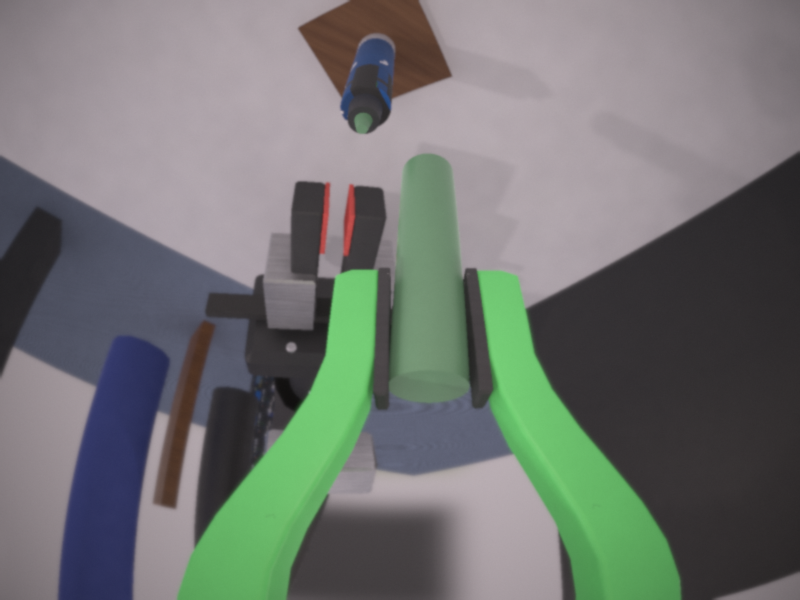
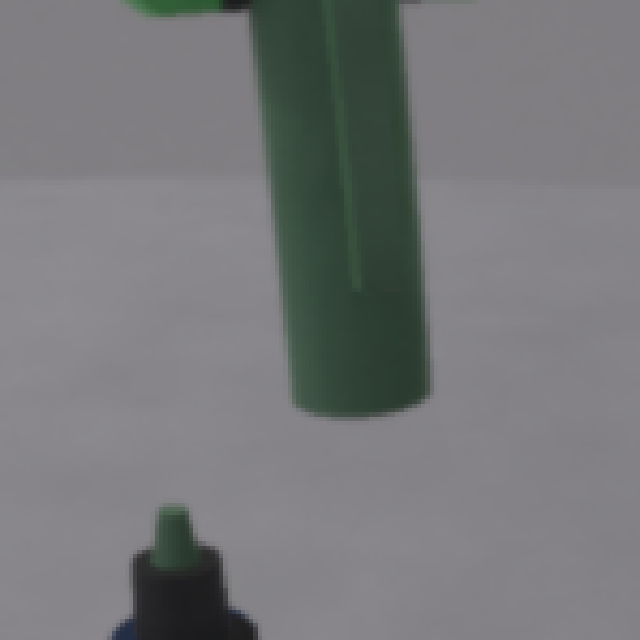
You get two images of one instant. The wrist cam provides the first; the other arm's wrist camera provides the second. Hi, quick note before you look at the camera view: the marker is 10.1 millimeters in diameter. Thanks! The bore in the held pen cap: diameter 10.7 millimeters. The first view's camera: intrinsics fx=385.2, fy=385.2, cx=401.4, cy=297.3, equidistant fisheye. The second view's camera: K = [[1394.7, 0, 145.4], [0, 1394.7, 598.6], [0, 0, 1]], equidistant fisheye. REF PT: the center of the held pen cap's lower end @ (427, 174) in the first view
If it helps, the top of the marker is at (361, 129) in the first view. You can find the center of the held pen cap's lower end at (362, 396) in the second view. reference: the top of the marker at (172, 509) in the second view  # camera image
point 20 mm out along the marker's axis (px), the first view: (354, 171)
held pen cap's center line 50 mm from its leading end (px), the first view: (428, 345)
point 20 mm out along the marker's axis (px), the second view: (154, 310)
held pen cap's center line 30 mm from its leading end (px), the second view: (331, 74)
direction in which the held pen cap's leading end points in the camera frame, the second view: [0.13, 0.90, 0.42]
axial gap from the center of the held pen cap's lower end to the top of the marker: 11.0 mm
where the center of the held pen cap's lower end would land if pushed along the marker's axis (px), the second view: (365, 506)
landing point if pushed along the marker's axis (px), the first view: (425, 151)
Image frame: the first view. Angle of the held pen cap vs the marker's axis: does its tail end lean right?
no
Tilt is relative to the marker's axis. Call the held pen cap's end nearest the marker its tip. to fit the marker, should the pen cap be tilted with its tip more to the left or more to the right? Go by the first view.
left
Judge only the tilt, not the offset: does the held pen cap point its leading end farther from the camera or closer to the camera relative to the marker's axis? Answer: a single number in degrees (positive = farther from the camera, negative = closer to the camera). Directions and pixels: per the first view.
0.5
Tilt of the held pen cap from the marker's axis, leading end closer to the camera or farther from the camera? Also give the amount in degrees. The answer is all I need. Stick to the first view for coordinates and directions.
farther, 0.5°
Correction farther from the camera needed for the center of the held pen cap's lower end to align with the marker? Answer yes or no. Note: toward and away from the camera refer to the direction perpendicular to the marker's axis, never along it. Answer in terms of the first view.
no
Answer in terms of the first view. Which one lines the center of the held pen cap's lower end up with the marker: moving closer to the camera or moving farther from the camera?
closer
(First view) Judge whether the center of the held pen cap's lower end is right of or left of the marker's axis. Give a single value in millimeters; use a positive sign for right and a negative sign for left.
17.6
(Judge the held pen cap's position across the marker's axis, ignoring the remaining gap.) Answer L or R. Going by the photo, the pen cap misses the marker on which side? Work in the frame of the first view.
R
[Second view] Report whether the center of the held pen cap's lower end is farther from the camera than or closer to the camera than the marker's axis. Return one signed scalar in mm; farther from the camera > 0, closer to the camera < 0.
-2.2
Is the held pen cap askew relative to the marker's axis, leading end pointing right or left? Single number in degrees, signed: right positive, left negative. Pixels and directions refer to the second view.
2.4
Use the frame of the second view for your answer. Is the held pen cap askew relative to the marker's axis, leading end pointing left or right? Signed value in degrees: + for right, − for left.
2.4
